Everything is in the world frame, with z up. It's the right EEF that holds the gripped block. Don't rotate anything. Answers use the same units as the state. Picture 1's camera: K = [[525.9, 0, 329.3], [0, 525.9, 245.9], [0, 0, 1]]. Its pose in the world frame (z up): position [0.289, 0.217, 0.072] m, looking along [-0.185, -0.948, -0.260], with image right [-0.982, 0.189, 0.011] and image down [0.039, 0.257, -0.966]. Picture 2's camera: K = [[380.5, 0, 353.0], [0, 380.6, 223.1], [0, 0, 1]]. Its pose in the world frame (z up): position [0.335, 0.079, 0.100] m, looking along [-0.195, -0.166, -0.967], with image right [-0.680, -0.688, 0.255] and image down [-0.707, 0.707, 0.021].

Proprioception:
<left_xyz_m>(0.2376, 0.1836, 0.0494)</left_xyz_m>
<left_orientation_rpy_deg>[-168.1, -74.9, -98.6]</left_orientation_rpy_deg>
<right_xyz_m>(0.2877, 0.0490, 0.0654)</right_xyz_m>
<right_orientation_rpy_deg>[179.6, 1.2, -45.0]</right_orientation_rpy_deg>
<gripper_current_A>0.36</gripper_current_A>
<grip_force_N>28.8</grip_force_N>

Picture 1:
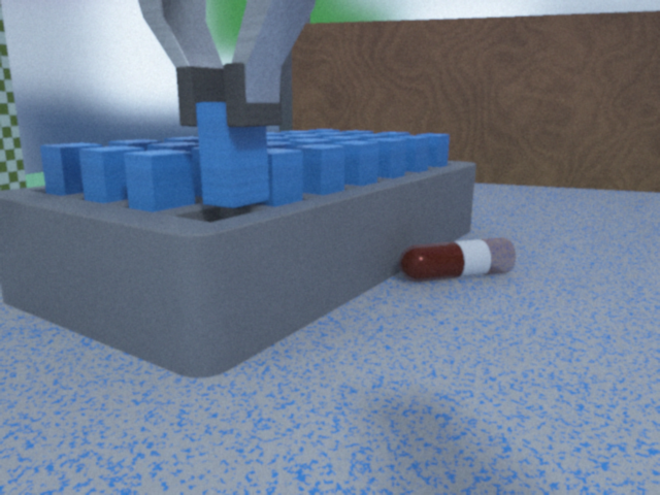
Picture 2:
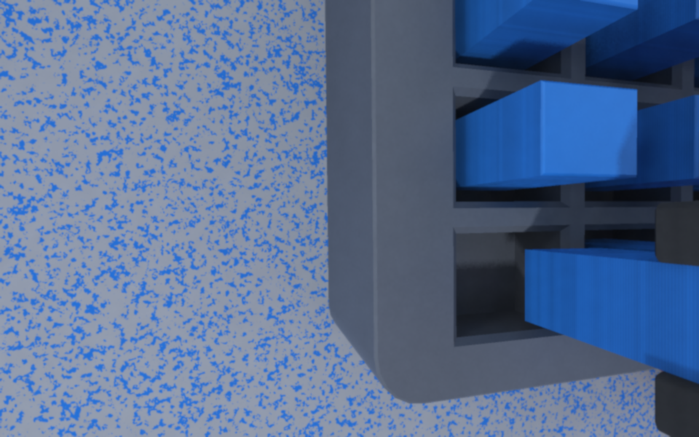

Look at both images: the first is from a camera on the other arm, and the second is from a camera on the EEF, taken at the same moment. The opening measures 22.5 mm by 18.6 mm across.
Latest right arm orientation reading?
[179.6, 1.2, -45.0]

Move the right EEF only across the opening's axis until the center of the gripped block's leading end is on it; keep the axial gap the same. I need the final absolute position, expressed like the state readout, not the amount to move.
(0.2943, 0.0555, 0.0654)
